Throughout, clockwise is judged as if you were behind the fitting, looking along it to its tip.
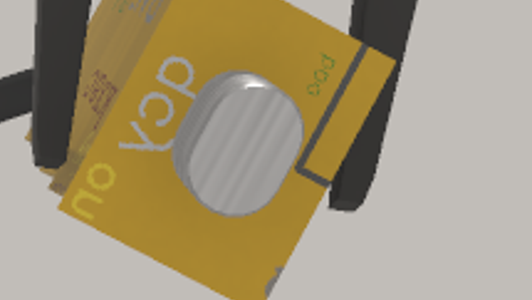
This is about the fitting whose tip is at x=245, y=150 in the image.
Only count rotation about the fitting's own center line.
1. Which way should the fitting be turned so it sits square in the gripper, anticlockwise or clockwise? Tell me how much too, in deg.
Clockwise, 19 degrees

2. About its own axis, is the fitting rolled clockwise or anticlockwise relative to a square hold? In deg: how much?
Anticlockwise, 19 degrees
